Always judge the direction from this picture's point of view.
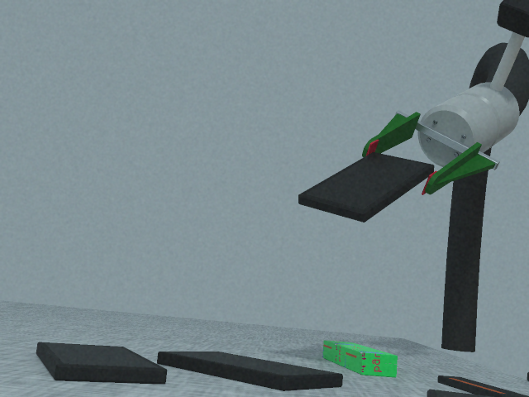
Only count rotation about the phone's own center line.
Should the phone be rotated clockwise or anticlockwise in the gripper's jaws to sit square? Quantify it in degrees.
17° clockwise
